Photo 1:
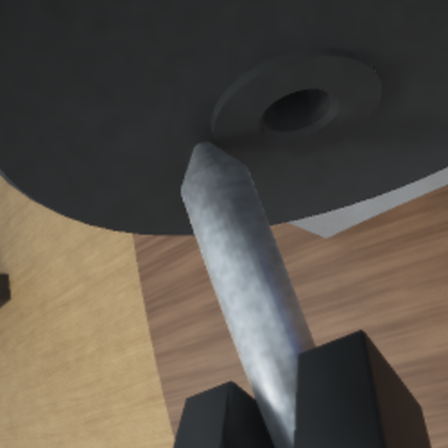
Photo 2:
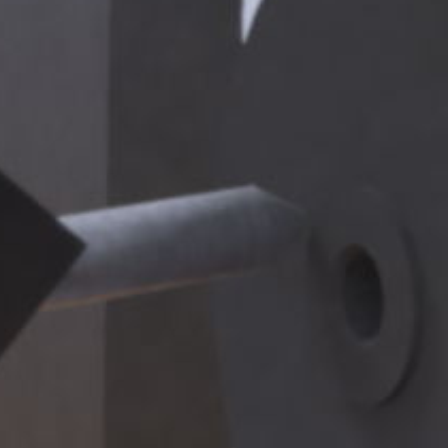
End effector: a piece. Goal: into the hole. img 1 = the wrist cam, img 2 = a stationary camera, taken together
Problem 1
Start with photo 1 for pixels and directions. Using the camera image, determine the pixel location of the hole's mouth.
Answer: [299, 115]
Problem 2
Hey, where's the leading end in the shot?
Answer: [202, 146]
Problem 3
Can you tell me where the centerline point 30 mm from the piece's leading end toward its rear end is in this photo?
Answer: [271, 336]
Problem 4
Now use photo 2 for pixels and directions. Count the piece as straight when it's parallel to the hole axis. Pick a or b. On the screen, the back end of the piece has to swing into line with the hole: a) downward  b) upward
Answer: b
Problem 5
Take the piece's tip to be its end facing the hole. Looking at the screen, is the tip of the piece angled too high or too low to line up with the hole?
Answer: Too high
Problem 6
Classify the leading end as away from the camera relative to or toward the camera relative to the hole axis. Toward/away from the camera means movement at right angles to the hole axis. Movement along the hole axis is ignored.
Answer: away
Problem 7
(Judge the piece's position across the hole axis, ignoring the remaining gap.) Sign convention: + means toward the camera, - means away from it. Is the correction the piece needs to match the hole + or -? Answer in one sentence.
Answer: The correction is +.
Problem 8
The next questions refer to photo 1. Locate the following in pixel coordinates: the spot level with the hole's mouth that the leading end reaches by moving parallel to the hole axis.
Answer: [202, 145]
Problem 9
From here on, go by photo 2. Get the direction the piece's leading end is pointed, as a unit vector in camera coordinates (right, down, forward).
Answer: [0.81, -0.17, 0.56]
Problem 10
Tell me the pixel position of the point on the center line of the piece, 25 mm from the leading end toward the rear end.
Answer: [112, 253]
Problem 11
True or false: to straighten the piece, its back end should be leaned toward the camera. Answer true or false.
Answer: true
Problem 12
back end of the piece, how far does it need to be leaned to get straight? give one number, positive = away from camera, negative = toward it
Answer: -2°
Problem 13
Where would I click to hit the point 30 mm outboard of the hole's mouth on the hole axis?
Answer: [122, 315]
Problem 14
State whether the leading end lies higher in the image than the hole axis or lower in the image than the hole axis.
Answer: higher
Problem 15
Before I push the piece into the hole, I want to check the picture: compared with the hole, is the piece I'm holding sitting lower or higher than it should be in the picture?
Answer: higher
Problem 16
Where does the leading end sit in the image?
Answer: [302, 220]
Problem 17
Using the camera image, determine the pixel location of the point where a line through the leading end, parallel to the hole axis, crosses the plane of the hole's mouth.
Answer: [304, 220]
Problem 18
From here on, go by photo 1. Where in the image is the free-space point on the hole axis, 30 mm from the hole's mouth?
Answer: [370, 298]
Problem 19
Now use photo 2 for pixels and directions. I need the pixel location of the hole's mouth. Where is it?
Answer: [357, 296]
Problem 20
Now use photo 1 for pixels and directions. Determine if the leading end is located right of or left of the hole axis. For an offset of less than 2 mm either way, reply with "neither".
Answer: left
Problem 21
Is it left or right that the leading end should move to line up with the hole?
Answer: right
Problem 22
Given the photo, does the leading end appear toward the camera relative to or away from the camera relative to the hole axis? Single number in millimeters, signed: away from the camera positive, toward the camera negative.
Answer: -1.3
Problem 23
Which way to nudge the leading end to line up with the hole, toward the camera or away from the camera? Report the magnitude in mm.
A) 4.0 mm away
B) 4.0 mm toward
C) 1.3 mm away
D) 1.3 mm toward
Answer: C
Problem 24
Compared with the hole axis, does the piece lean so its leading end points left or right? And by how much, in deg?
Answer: left, 2°
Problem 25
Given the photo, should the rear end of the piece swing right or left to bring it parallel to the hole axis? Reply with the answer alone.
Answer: left
